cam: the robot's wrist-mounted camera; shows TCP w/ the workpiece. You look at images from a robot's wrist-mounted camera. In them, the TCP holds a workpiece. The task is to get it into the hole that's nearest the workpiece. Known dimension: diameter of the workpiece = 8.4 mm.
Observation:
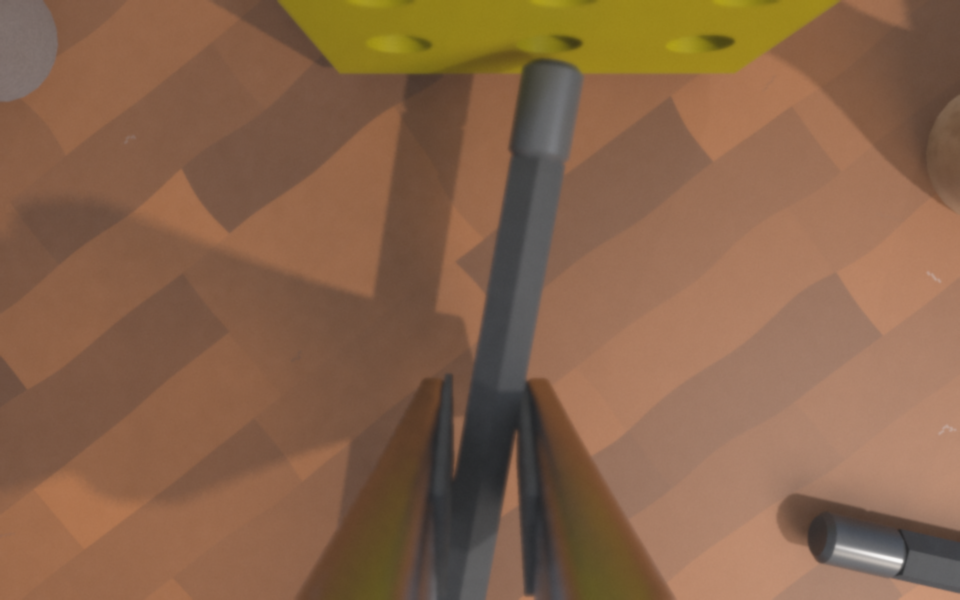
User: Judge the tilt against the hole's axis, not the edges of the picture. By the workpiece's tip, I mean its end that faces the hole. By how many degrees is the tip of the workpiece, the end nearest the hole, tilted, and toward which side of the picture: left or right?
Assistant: 9.9° to the right
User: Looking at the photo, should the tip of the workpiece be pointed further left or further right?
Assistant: It should be pointed further left.
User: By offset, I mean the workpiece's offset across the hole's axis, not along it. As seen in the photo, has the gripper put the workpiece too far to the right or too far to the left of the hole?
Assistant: It has put it too far to the right.
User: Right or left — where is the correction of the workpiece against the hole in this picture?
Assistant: Left
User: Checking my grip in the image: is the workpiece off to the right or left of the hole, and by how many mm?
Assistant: Right, 0.7 mm
